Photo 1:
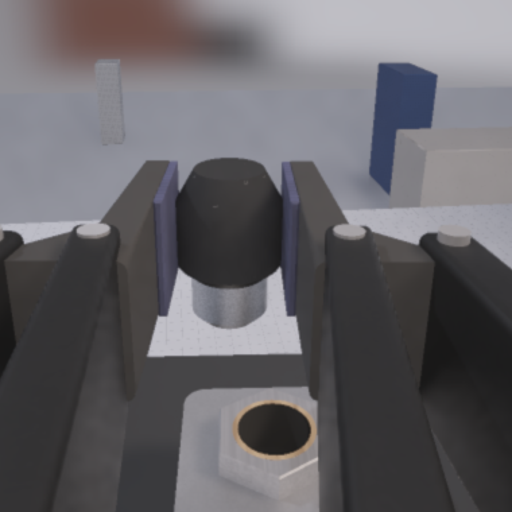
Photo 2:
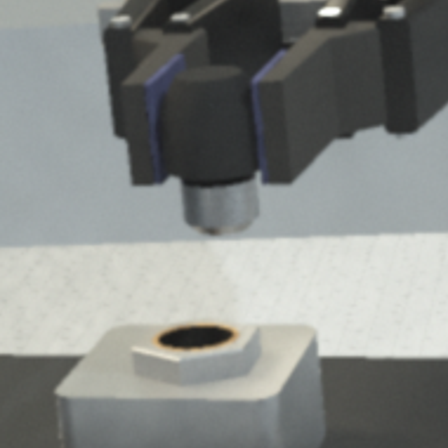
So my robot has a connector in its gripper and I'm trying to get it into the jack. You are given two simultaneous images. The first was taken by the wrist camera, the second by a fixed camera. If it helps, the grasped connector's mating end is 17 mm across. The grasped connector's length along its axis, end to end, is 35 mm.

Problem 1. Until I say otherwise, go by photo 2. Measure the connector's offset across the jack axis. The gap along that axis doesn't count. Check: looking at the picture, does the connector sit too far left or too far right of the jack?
Too far right
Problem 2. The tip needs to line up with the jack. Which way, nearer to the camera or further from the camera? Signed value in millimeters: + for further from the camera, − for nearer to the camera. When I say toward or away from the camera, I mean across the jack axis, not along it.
8.8
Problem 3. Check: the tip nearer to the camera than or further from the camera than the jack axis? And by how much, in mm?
Nearer, 8.8 mm
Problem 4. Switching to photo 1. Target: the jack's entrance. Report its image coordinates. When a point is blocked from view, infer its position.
[274, 428]
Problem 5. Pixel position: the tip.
[229, 314]
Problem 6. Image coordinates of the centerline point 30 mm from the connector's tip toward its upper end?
[229, 191]
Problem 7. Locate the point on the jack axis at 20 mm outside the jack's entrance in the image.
[276, 357]
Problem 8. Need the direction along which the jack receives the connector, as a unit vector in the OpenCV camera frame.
[-0.01, 0.93, 0.37]
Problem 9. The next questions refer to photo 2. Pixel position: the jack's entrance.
[195, 337]
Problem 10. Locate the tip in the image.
[222, 227]
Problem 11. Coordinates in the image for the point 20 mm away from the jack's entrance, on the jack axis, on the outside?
[187, 252]
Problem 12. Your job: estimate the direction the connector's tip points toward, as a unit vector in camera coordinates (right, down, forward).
[0.11, 0.98, 0.17]
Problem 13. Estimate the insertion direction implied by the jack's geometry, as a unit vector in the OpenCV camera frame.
[0.11, 0.98, 0.17]
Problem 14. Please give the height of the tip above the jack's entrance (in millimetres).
27.6 mm
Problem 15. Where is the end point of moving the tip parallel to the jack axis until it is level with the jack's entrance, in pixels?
[233, 346]
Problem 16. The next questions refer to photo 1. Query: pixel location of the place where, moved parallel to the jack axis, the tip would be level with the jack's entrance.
[230, 411]
